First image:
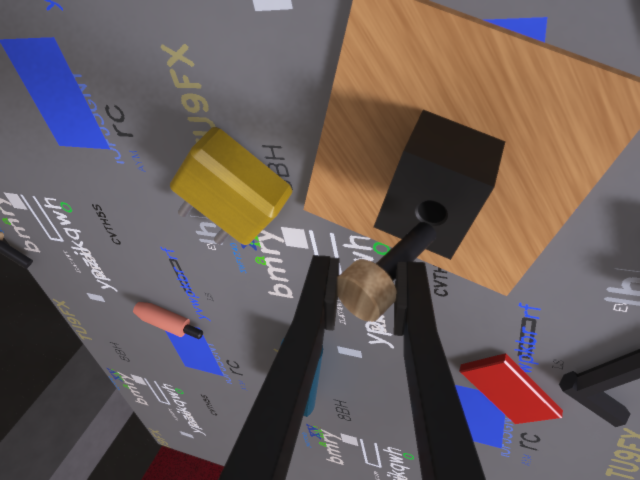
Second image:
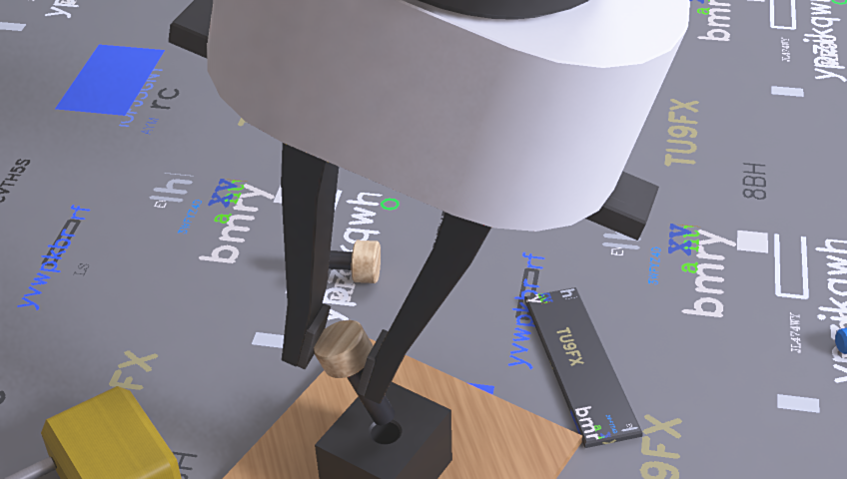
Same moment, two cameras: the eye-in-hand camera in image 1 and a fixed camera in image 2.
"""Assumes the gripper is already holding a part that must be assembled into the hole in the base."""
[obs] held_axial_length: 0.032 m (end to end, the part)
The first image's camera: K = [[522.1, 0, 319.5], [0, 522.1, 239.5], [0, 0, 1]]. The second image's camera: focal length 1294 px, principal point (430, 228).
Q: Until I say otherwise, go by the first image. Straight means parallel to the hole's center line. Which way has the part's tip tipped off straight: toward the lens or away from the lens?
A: Toward the lens, by 6°.

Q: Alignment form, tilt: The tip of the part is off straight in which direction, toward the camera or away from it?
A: The tip is off straight by 6° toward the camera.

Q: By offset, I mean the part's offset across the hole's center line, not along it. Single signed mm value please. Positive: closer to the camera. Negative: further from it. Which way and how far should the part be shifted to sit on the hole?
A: 0.6

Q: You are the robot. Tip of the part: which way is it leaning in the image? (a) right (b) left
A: a
